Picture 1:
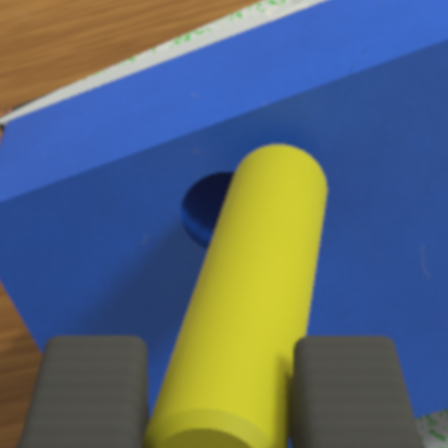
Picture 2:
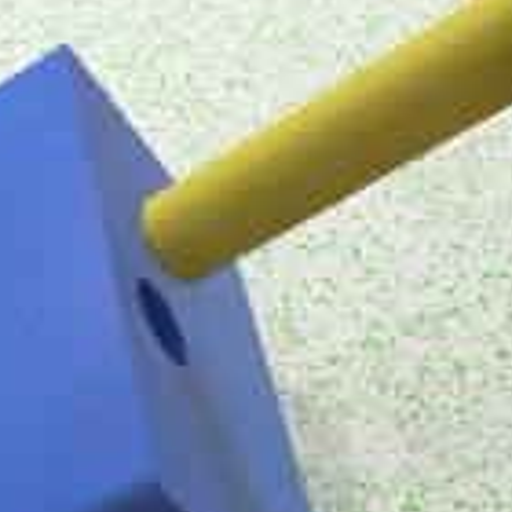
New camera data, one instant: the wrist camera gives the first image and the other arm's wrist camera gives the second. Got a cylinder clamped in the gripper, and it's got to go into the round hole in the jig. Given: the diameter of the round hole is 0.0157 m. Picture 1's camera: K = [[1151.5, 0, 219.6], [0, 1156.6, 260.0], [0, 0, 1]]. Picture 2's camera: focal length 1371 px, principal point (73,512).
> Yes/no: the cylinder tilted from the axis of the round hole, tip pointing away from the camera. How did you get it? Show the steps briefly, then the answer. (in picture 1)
If it were straight, the cylinder would be seen about 28° from end-on
It's seen about 23° from end-on
Its back end leans 28 - 23 = 5° towards the camera, so its tip points away from the camera
=> yes
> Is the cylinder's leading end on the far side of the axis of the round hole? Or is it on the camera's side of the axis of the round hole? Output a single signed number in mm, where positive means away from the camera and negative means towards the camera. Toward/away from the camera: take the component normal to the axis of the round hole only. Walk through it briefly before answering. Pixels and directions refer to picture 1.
Picture 1: tip at (280,186), round hole at (226,213)
Picture 2: tip at (165,246), round hole at (162,322)
Let g be the gap along the axis, d the offset away from picture 1's camera, and s the offset to the right in picture 1
s ≈ 9.0 mm
In picture 1 it looks -4.2 mm out along the axis: 0.49 g + 0.87 d - 0.04 s = -4.2
In picture 2 it looks 5.9 mm out along the axis: 0.97 g + 0.12 d + 0.22 s = 5.9
Solving: g = 4.9 mm, d = -7.2 mm
=> -7.2
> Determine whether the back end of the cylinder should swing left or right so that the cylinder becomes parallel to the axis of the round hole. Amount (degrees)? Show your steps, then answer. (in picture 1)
Tip at (280,186)
50 mm back along its center line: (241,342)
If it were straight, that would be at (298,375)
The difference has a component of 55.0 px left
At about 8.14 px/mm, that's 55.0 / 8.14 = 6.8 mm
Its back end leans asin(6.8 / 50) = 8° that way, so its tip points right
=> right, 8°
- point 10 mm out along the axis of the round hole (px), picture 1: (227,243)
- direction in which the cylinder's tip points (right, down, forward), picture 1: [0.14, -0.44, 0.89]
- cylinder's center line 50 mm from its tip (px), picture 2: (452,76)
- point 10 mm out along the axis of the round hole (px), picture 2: (218,293)
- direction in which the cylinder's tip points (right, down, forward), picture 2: [-0.77, 0.37, 0.52]
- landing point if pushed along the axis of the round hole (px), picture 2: (139,260)
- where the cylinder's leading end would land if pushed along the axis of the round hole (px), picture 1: (279,172)
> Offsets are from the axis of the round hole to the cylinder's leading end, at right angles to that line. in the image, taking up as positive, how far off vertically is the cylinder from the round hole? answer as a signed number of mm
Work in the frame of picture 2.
+10.4 mm
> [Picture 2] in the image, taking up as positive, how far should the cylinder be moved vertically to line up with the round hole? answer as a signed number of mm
-10.4 mm
